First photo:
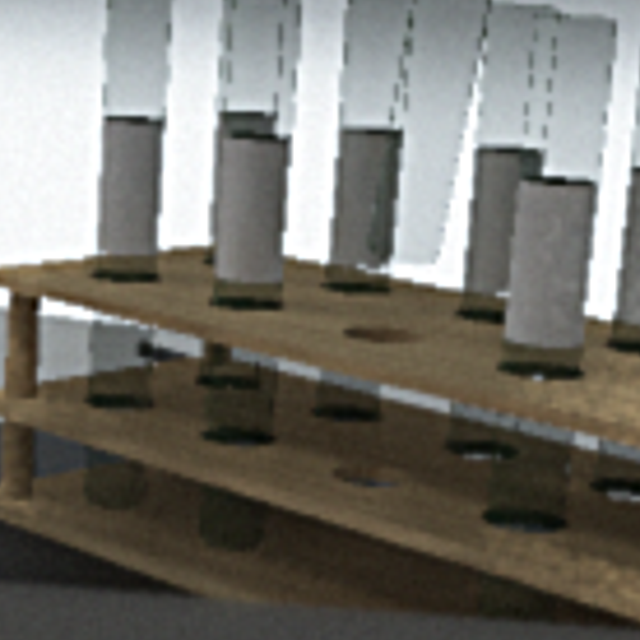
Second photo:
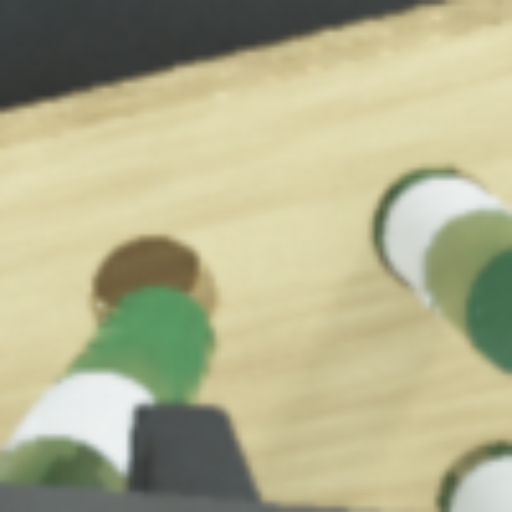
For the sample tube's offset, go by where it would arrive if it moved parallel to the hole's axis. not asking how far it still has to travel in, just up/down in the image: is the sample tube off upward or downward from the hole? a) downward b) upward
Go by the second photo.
a
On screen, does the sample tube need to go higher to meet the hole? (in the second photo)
Yes
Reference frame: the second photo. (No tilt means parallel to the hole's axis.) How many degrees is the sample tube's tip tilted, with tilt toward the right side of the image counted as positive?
9°
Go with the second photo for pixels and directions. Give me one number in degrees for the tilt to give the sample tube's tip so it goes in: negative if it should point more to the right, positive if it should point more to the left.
+9°
